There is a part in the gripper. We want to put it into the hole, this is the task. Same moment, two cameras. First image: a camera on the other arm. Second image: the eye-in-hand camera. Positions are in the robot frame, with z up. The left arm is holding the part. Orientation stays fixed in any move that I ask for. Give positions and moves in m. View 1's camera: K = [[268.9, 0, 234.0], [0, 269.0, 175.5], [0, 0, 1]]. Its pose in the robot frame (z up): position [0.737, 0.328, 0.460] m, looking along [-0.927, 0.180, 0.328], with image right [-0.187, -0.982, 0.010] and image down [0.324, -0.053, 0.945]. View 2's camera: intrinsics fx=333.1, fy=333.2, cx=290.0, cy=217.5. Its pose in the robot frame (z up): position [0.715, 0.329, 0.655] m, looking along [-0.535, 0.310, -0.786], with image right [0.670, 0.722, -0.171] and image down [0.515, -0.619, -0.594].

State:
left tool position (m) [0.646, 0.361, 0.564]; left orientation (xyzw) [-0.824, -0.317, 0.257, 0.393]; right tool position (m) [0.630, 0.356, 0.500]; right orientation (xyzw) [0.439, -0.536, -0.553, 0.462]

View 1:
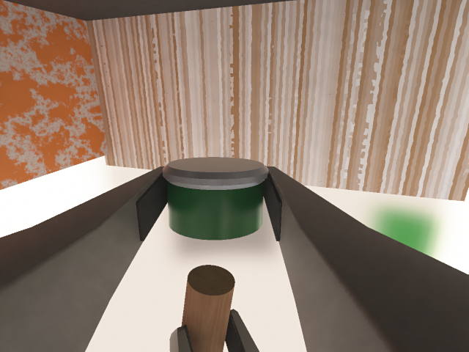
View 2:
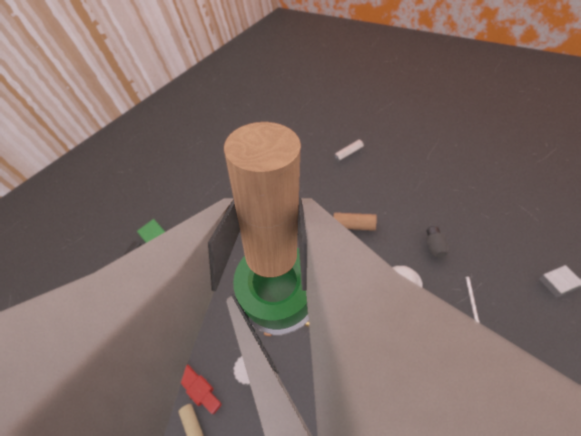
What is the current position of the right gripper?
[0.630, 0.356, 0.500]
